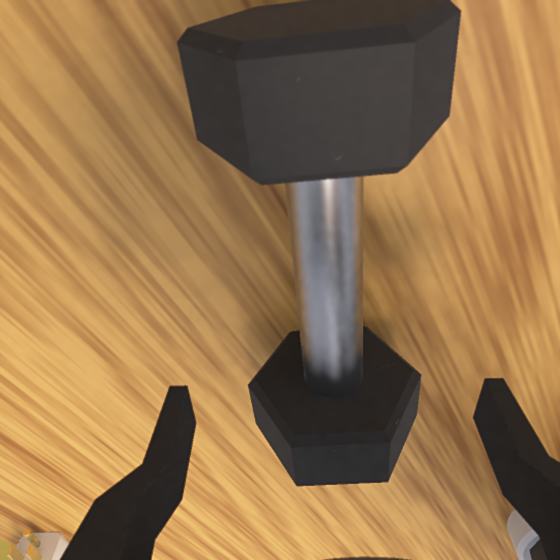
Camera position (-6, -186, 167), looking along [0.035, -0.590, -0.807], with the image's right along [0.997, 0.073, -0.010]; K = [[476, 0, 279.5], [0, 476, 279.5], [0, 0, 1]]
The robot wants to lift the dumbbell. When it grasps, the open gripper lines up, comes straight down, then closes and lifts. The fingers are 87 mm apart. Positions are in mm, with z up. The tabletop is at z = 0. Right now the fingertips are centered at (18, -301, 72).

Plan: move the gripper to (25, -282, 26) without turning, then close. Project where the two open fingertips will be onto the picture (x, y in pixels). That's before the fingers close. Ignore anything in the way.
(229, 272) and (471, 264)

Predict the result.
It's held firmly, and lifts cleanly.

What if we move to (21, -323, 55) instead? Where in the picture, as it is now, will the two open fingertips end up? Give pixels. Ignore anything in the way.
(210, 408) and (451, 402)

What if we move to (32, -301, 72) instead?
(238, 407) and (524, 401)

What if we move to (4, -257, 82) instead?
(118, 316) and (492, 306)

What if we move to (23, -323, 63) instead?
(212, 427) and (463, 422)

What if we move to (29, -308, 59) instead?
(233, 390) and (493, 384)

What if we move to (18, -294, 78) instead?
(188, 406) and (493, 399)

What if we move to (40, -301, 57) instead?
(266, 374) and (530, 367)

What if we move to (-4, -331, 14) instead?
(165, 341) and (362, 336)
